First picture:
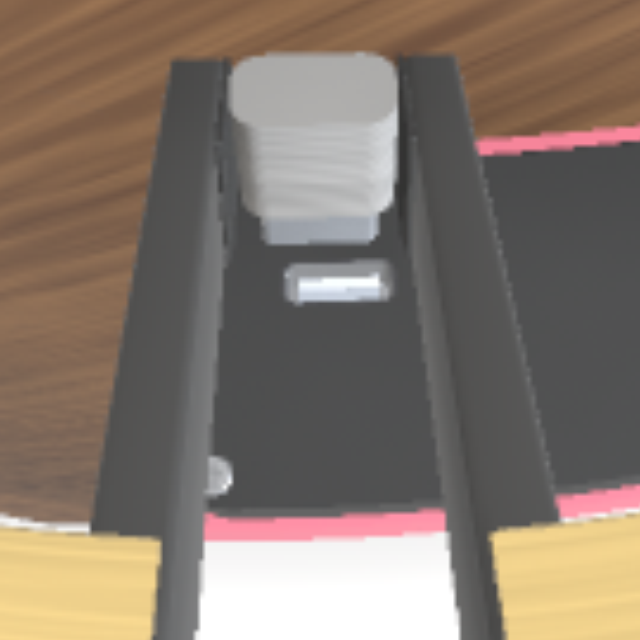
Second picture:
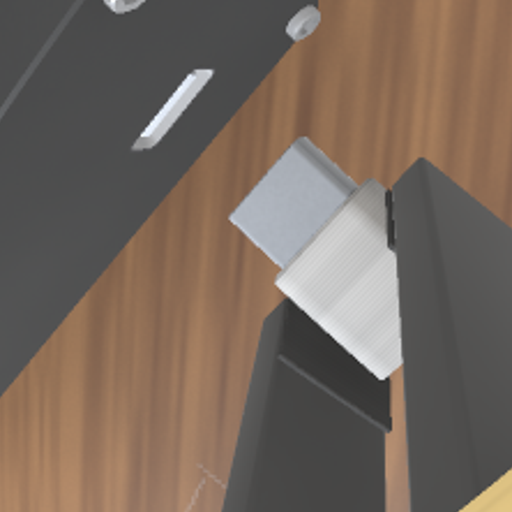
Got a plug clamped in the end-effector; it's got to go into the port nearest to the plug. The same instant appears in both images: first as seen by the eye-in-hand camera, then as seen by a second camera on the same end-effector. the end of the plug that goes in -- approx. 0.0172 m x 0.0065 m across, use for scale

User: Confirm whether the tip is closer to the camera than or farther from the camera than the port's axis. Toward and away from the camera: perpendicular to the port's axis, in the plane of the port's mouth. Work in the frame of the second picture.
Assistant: Farther

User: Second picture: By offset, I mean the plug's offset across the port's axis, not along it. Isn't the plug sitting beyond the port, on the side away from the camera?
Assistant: Yes

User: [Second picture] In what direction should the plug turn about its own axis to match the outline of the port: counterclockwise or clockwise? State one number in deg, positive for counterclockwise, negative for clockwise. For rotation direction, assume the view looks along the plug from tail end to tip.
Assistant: 1

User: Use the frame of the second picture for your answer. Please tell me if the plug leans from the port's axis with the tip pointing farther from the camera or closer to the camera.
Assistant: Closer

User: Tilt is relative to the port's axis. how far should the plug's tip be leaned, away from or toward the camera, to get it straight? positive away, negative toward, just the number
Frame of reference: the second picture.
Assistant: +9°

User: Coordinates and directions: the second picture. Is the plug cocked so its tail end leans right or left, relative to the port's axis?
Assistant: Right

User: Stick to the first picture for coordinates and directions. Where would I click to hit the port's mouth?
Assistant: (339, 281)

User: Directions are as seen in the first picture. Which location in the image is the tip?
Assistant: (319, 226)

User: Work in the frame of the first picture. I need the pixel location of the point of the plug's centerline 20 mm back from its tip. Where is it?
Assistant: (316, 153)

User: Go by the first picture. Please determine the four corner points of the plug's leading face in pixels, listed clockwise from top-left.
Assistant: (263, 210), (374, 207), (376, 242), (263, 245)

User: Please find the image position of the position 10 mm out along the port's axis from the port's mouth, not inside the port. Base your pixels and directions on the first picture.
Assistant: (339, 262)

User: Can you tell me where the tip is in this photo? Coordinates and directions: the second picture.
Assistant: (265, 176)

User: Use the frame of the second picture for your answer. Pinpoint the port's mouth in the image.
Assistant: (172, 110)

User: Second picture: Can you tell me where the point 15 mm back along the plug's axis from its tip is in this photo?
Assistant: (336, 242)

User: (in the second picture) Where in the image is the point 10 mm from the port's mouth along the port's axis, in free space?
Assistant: (211, 154)

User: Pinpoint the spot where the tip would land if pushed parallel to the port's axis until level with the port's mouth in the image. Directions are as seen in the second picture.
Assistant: (193, 96)

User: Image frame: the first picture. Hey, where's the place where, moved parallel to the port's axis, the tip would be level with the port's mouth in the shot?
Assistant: (320, 265)
